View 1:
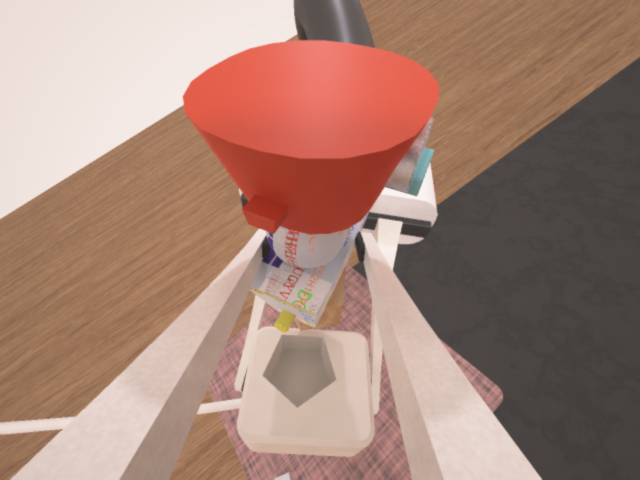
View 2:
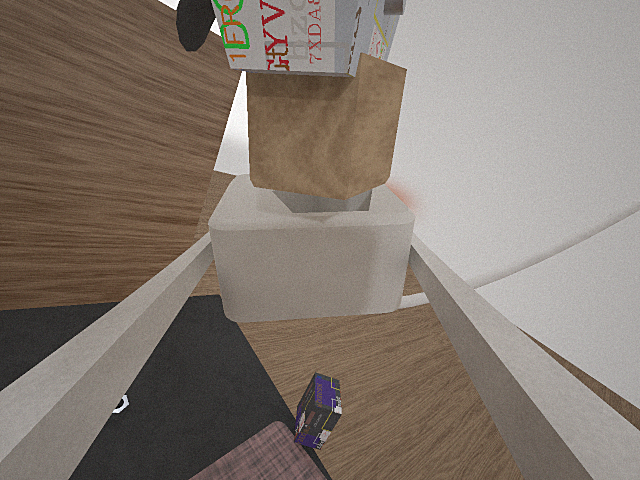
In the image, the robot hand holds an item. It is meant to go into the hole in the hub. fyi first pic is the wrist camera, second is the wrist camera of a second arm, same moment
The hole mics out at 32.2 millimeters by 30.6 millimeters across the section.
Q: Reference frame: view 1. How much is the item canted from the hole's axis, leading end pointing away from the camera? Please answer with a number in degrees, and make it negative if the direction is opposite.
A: 2.3
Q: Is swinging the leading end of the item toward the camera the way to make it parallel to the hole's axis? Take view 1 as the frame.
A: yes
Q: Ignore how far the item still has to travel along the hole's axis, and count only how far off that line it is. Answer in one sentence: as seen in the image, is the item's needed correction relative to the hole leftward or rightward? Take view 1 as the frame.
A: Its needed correction is leftward.
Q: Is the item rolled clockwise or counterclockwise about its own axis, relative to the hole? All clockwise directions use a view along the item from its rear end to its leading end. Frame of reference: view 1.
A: clockwise
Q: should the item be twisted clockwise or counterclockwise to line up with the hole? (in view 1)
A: counterclockwise
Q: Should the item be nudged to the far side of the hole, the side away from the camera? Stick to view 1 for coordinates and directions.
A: No
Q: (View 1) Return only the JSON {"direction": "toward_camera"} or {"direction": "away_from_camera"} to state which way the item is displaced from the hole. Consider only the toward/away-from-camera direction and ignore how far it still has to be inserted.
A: {"direction": "away_from_camera"}
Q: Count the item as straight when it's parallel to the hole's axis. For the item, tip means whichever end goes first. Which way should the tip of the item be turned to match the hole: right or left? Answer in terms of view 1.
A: Left
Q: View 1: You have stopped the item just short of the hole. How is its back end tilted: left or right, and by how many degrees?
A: Left, 3.2°
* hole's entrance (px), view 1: [300, 365]
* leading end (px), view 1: [315, 304]
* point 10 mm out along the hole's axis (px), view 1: [301, 357]
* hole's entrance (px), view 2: [325, 195]
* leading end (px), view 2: [317, 179]
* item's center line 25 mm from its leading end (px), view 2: [325, 36]
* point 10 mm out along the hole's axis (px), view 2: [325, 161]
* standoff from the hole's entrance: 12 mm
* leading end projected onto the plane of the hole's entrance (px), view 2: [317, 230]
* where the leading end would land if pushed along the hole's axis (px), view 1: [313, 316]
